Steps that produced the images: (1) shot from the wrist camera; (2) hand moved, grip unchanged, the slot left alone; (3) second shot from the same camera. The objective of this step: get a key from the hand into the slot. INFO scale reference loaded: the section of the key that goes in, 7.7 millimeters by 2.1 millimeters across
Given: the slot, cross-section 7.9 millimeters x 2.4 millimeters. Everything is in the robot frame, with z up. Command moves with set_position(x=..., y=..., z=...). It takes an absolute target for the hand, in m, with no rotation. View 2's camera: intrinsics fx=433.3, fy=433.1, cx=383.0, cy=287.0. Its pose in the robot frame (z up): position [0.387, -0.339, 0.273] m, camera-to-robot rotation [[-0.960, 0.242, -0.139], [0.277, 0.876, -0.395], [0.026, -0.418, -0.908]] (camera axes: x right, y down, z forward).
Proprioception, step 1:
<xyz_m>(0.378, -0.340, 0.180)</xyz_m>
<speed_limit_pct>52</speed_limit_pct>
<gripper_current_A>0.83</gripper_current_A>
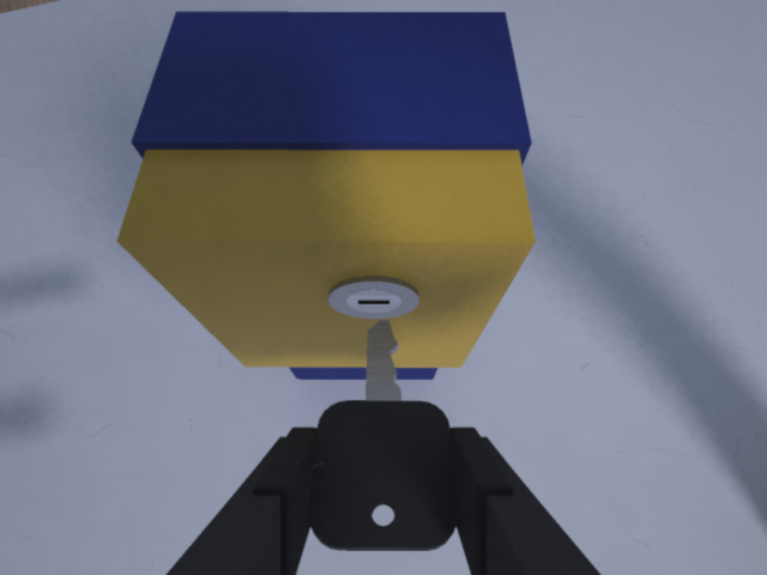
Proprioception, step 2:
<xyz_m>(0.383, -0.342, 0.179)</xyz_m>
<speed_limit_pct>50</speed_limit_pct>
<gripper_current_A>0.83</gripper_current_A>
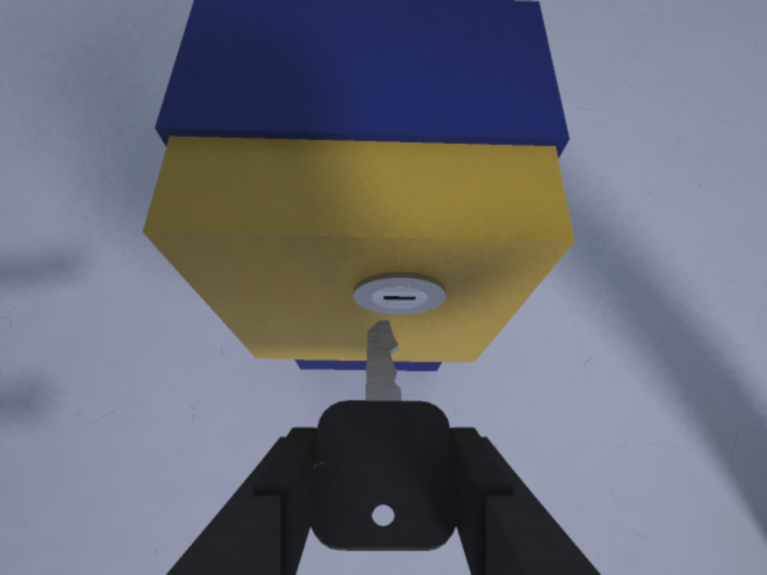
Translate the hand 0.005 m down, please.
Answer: set_position(x=0.383, y=-0.342, z=0.174)
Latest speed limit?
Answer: 50%
